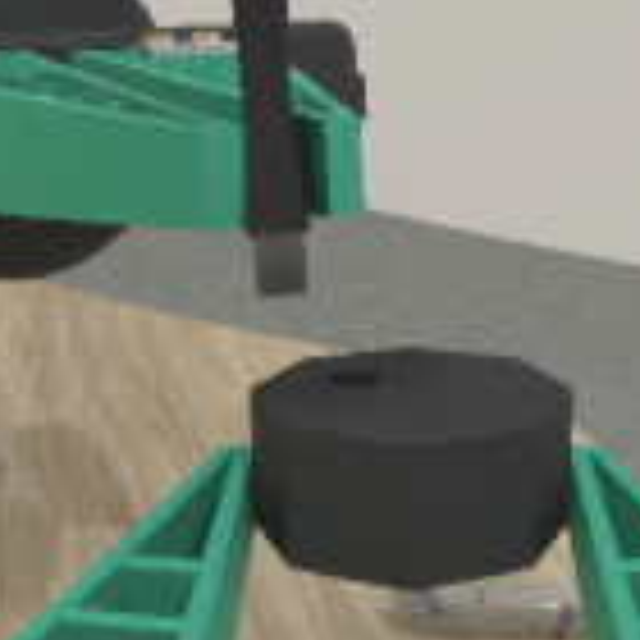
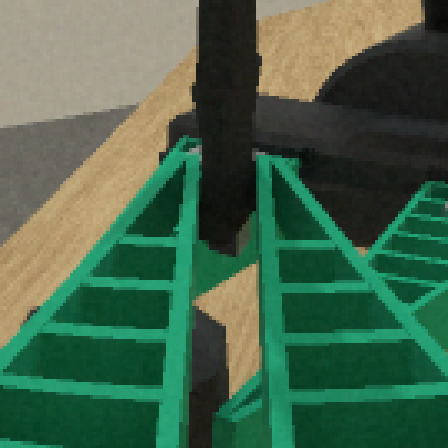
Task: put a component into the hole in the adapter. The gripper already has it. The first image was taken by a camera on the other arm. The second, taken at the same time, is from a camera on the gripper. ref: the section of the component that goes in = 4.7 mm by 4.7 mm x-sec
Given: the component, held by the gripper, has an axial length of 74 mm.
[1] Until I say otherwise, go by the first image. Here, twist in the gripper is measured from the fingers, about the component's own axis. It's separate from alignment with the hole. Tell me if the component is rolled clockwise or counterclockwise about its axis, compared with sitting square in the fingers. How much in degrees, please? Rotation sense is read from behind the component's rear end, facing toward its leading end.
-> Unclear from this view: somewhere between 36° clockwise and 2° clockwise. A closer look or another angle would help.

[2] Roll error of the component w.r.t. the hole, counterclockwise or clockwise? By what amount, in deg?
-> Unclear from this view: probably between 23° clockwise and 10° counterclockwise. A closer look or another angle would help.

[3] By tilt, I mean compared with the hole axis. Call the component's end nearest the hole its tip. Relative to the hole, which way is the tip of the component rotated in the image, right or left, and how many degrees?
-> Right, 5 degrees

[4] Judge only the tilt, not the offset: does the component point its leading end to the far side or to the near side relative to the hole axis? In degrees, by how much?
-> 7° to the near side

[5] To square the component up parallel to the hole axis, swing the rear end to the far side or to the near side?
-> Near side

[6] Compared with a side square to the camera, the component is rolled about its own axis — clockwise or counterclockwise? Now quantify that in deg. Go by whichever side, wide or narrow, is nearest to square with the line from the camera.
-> Unclear from this view: probably between 17° clockwise and 25° counterclockwise. I'd look again from closer, or from another side.

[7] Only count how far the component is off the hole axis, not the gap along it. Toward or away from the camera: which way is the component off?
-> Toward the camera

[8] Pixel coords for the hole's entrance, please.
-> (354, 379)

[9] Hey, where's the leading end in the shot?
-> (285, 293)

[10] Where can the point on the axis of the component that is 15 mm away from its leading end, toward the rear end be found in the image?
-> (270, 134)

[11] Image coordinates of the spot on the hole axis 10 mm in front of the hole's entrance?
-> (354, 291)

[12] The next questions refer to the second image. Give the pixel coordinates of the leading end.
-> (229, 245)

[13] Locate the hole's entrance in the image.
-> (138, 367)

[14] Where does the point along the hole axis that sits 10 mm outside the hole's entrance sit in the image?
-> (132, 317)

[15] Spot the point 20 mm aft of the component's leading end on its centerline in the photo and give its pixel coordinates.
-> (228, 145)

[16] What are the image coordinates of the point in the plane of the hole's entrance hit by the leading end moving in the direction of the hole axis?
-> (232, 314)

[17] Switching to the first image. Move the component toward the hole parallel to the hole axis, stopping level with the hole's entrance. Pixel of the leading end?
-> (287, 434)

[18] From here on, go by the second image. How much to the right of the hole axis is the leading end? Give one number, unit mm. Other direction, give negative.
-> +14.8

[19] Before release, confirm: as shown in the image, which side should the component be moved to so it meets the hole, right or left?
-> Left
